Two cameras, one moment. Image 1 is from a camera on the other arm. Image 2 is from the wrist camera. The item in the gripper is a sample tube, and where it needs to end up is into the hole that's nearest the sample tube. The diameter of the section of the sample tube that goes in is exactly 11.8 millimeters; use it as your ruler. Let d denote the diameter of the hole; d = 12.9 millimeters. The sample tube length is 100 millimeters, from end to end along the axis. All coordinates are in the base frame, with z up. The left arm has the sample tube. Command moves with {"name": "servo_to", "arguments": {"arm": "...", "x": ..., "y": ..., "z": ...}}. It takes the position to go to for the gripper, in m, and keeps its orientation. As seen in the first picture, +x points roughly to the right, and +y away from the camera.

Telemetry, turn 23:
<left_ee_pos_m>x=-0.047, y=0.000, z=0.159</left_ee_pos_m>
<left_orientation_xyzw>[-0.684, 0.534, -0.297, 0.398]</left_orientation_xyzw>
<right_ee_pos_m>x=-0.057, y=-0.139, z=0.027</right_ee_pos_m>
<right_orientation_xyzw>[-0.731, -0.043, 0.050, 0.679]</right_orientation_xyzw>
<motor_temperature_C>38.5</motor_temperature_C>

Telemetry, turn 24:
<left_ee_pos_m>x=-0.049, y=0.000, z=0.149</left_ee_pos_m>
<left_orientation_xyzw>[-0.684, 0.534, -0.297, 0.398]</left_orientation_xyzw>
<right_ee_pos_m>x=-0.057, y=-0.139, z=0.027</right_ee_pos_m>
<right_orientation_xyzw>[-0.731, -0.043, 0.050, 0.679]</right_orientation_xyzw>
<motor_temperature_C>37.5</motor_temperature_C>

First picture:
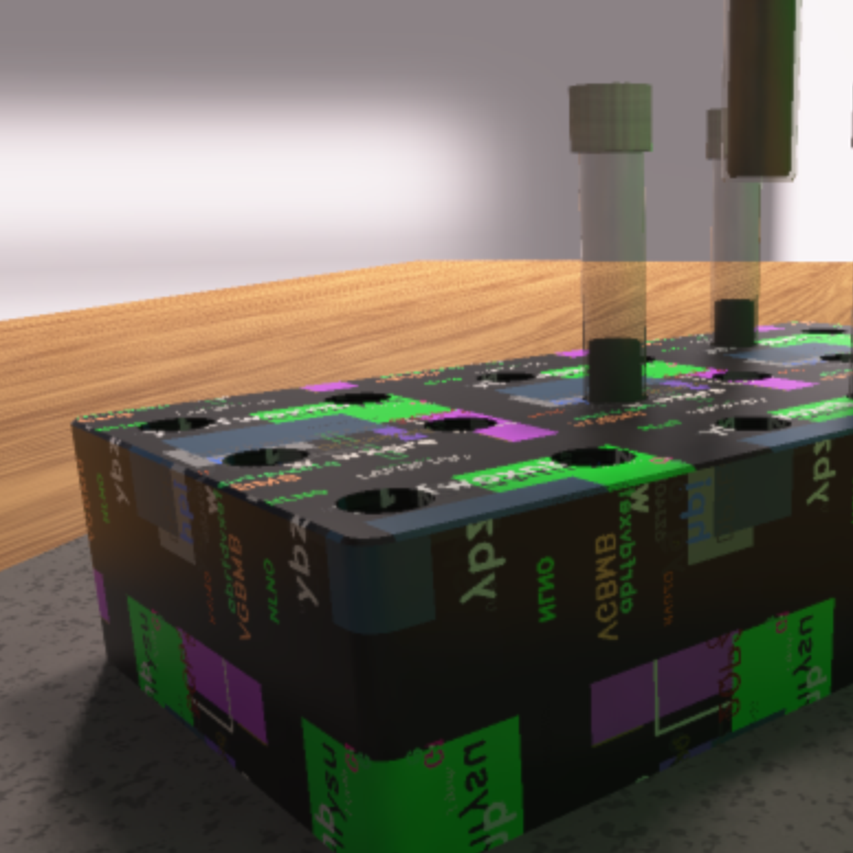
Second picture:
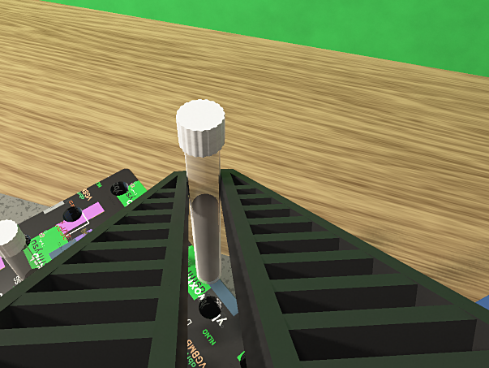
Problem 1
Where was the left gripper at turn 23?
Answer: x=-0.047, y=0.000, z=0.159
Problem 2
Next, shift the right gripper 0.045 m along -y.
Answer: {"name": "servo_to", "arguments": {"arm": "right", "x": -0.057, "y": -0.184, "z": 0.027}}
